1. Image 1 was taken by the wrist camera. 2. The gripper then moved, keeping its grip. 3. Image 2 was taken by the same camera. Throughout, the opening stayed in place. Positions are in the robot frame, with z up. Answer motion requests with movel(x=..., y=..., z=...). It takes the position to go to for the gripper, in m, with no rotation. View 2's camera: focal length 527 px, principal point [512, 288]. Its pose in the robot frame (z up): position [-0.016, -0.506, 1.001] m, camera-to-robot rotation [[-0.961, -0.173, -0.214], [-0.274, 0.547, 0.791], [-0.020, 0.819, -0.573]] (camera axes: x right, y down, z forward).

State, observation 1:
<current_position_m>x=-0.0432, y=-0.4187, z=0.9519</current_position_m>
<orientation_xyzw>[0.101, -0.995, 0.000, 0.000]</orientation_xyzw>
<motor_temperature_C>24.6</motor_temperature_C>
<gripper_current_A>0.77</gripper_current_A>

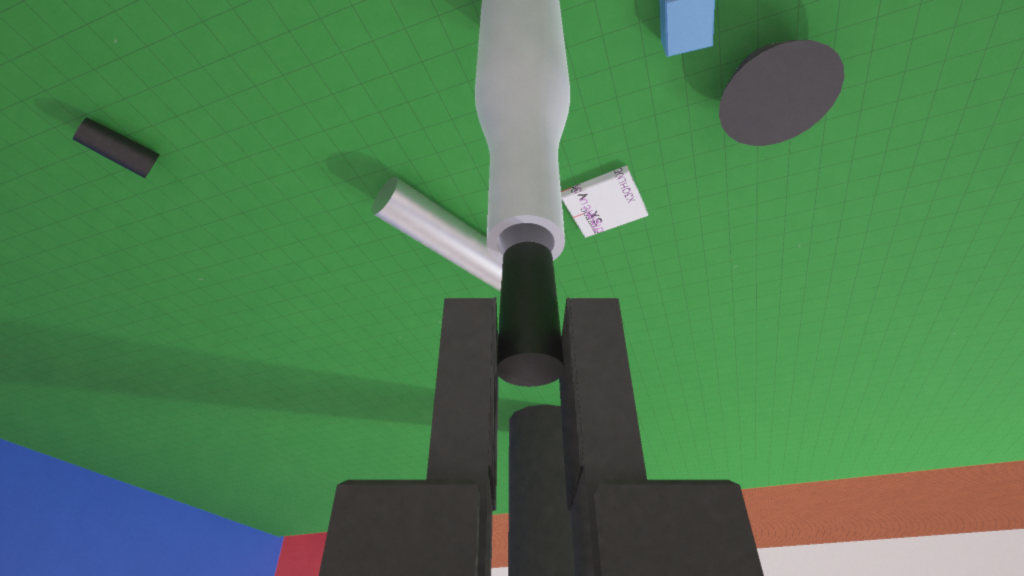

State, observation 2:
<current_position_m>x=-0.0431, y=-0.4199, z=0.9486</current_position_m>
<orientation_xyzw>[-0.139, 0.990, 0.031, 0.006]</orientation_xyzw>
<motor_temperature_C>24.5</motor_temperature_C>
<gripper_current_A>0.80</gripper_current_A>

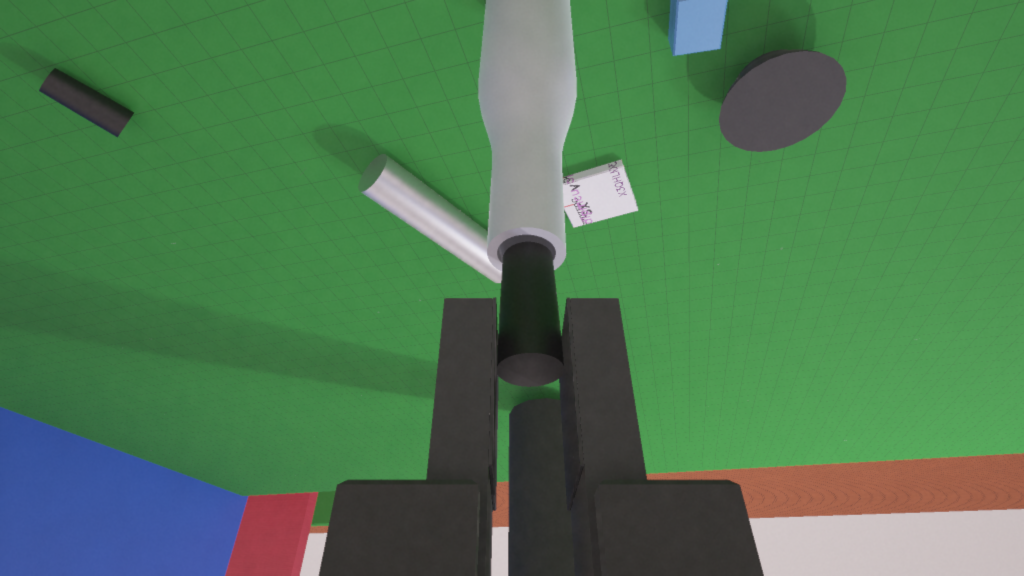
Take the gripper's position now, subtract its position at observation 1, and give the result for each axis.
x=0.0001, y=-0.0012, z=-0.0033
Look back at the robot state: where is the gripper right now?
x=-0.0431, y=-0.4199, z=0.9486
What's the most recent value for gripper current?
0.80 A
